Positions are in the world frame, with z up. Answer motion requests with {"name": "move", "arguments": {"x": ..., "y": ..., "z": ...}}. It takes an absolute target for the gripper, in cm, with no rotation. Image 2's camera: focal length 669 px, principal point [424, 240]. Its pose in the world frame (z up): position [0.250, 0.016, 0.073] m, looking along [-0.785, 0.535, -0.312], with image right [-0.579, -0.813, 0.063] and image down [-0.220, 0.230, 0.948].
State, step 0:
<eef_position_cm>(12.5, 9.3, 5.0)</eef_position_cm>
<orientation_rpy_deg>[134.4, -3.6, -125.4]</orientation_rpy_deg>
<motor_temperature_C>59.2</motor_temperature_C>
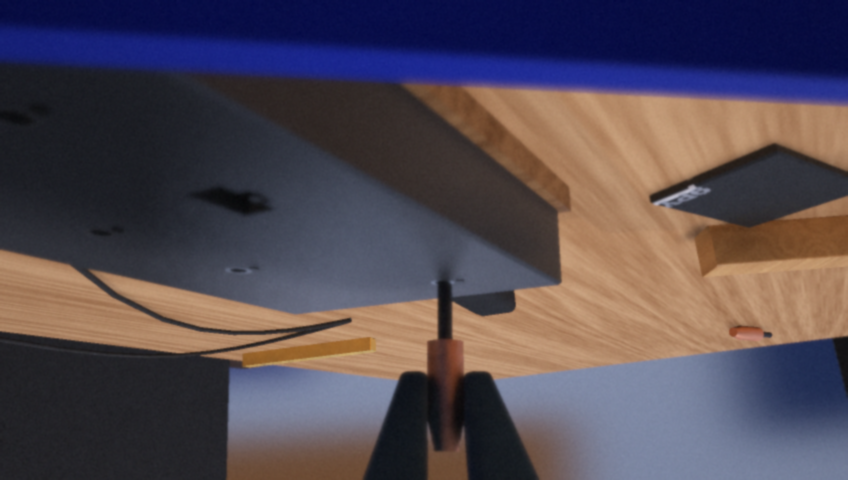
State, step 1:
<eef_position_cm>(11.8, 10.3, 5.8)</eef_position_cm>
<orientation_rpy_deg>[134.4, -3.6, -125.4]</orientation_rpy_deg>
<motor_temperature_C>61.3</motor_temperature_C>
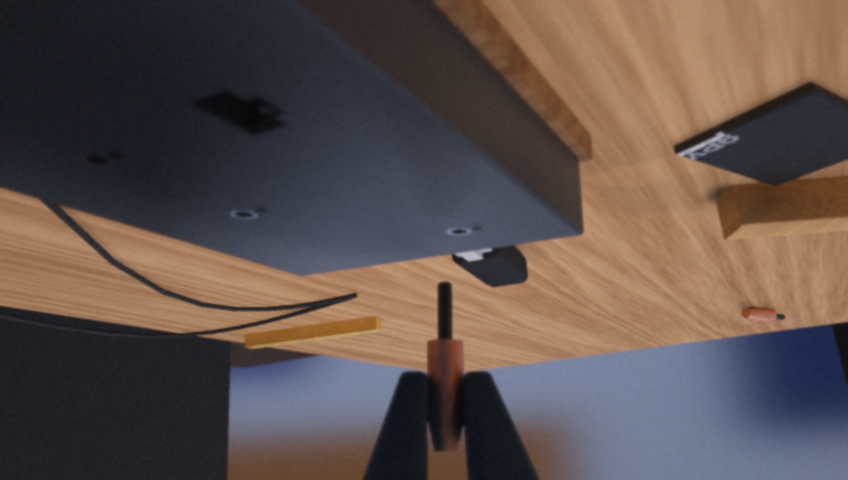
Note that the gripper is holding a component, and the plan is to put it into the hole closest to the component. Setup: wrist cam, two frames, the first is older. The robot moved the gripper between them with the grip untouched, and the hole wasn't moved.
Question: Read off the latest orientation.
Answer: [134.4, -3.6, -125.4]
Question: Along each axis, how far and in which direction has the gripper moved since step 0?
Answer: (-0.7, 1.0, 0.8)
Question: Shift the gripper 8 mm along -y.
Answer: {"name": "move", "arguments": {"x": 11.8, "y": 9.5, "z": 5.8}}
